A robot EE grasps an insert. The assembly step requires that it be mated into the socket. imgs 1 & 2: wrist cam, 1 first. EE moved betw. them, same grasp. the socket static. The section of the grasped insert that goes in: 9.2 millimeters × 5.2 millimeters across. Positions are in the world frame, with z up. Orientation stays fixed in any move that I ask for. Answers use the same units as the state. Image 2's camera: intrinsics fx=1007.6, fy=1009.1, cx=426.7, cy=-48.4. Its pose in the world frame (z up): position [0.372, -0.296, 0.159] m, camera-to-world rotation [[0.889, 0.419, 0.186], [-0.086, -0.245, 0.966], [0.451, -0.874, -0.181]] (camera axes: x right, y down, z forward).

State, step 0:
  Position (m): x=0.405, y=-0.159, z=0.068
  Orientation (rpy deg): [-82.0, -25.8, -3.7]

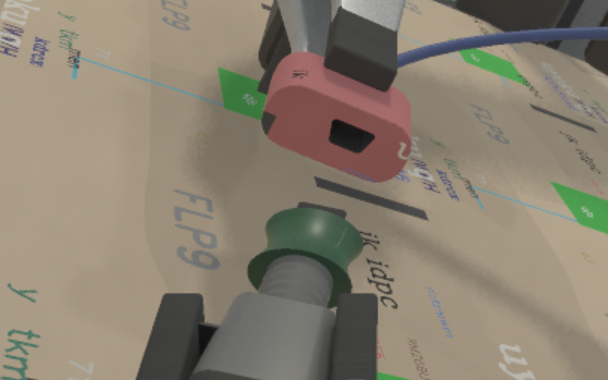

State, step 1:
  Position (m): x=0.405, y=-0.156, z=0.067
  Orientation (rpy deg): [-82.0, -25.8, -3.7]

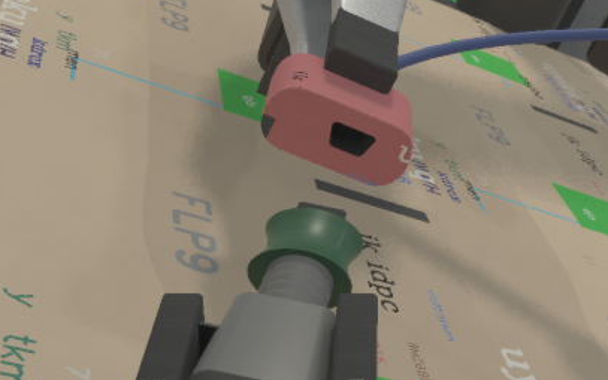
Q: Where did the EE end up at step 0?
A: x=0.405, y=-0.159, z=0.068
